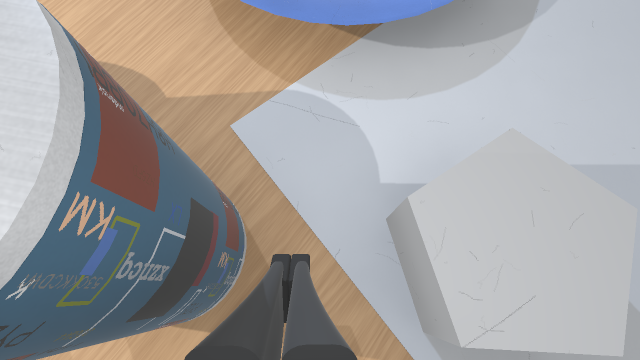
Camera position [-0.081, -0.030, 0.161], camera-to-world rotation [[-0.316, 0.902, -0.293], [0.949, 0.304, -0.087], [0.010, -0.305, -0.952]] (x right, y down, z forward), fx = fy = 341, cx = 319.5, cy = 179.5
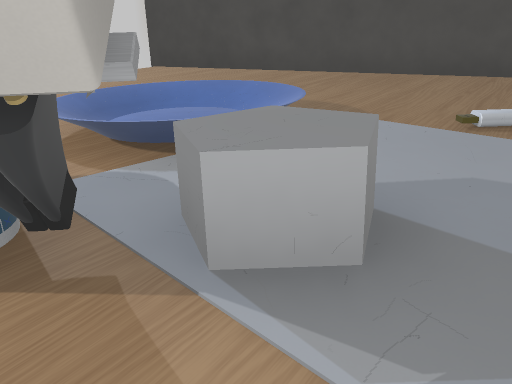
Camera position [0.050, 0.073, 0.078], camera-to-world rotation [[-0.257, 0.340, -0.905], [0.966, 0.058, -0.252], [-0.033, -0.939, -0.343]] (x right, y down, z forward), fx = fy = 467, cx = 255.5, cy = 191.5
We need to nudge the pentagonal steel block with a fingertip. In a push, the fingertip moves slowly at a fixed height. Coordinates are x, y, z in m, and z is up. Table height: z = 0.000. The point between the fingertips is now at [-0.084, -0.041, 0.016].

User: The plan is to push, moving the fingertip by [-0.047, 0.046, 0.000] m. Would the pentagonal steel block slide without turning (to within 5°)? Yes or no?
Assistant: No
